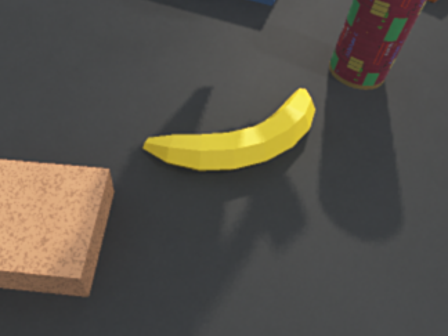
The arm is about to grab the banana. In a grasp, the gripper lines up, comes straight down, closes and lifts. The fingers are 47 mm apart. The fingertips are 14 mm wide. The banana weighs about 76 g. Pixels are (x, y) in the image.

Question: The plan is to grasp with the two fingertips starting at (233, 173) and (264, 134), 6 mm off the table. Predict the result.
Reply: A finger hits the banana on the way in.
